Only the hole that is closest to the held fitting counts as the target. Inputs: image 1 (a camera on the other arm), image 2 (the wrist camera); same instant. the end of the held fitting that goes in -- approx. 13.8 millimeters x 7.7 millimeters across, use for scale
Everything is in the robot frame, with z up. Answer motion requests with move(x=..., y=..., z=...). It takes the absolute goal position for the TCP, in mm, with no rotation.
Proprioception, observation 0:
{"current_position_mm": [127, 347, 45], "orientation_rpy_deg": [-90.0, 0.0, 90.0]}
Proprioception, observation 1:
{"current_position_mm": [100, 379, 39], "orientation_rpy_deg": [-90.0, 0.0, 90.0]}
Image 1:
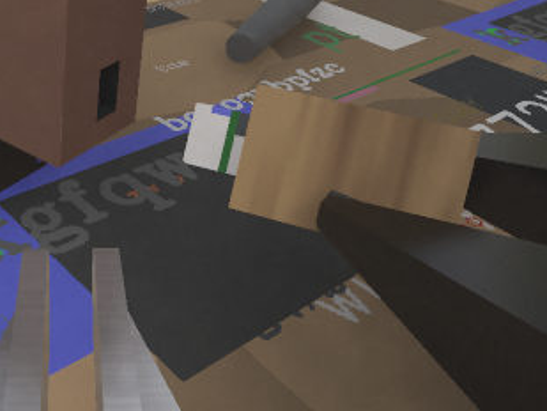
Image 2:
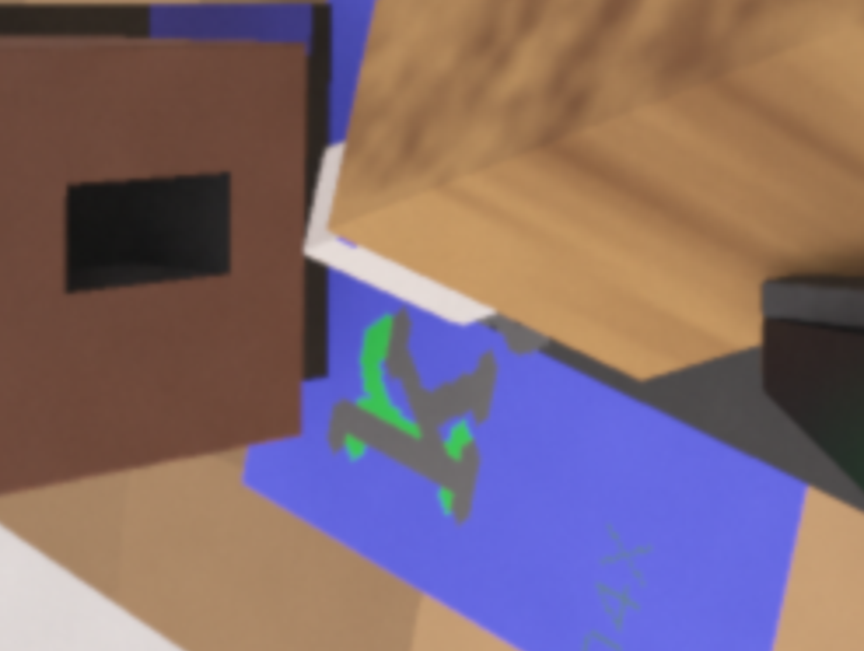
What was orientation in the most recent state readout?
[-90.0, 0.0, 90.0]
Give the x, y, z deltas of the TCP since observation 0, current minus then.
[-27, 32, -6]
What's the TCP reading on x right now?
100 mm
